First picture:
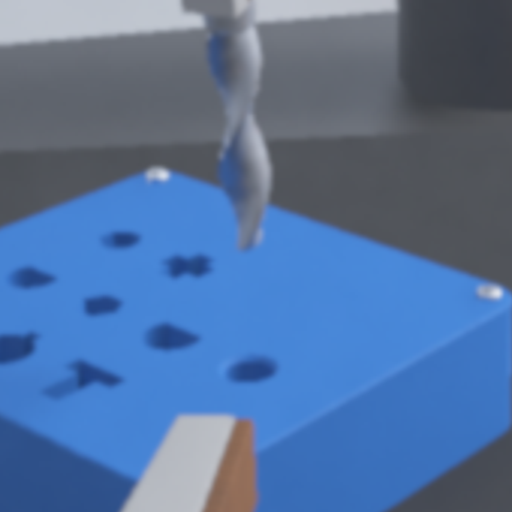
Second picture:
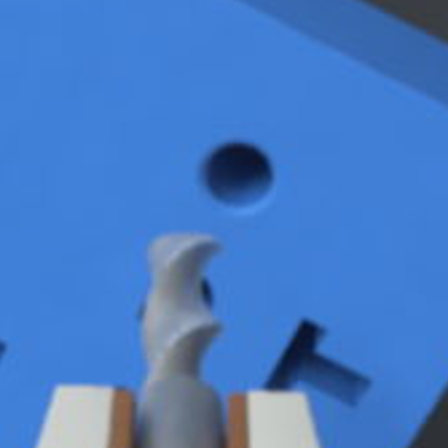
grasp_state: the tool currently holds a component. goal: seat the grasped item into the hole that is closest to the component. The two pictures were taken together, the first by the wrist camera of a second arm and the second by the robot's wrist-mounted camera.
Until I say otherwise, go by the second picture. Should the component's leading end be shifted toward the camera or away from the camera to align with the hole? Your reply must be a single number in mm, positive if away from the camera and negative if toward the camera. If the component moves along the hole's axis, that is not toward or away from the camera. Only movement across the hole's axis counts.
-1.0
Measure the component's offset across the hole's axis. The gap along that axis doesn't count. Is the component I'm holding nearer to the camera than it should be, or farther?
It's farther than it should be.
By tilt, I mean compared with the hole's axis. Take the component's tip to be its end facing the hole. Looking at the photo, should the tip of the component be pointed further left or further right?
It should be pointed further right.
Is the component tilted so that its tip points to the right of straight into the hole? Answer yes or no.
no
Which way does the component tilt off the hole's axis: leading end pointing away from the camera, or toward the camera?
away
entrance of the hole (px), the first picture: (248, 368)
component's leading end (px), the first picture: (249, 239)
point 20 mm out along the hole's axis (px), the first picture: (243, 270)
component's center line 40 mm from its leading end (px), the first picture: (230, 32)
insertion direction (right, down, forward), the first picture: [-0.01, 0.89, 0.45]
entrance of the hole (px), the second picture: (238, 177)
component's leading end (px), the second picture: (185, 247)
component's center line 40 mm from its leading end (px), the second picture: (180, 405)
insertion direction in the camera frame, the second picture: [0.15, -0.41, 0.90]
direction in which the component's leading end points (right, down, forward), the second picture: [0.04, -0.41, 0.91]
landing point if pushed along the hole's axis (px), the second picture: (206, 176)
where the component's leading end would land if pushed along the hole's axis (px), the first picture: (256, 357)
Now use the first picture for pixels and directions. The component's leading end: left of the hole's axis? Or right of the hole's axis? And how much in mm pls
right, 1.5 mm
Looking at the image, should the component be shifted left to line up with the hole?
Yes
